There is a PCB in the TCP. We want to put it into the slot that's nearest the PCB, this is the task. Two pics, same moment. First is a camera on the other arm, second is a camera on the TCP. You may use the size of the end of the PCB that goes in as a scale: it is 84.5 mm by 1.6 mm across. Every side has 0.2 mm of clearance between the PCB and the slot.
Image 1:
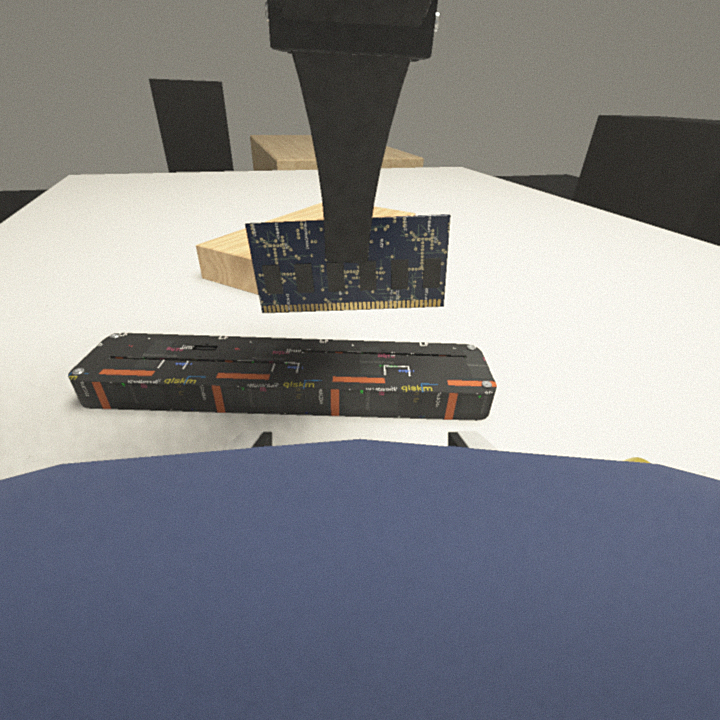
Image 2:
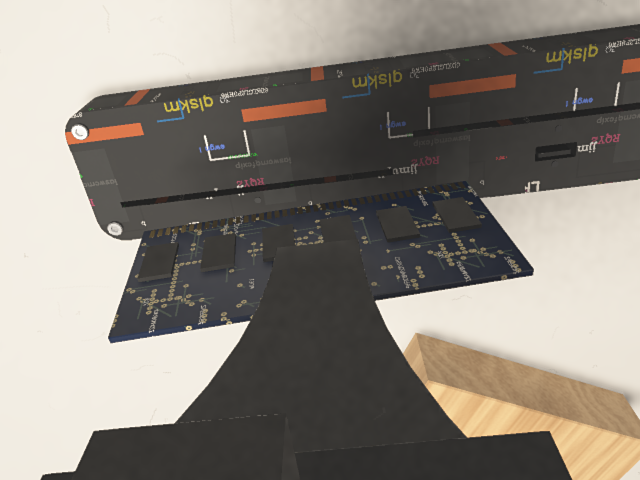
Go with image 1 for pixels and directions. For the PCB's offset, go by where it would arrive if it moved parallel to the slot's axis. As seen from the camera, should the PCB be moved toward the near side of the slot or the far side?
far
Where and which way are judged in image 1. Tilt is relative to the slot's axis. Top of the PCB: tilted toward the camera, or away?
Away
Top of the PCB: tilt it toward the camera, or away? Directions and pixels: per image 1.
Toward
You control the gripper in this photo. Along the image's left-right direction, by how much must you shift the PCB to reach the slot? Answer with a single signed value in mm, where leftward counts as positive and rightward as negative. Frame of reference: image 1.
-16 mm
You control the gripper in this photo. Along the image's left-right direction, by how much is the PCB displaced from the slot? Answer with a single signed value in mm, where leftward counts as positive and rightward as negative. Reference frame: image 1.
+16 mm
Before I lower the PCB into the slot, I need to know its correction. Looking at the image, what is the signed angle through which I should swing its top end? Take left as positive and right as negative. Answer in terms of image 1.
-4°
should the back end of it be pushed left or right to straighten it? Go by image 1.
right
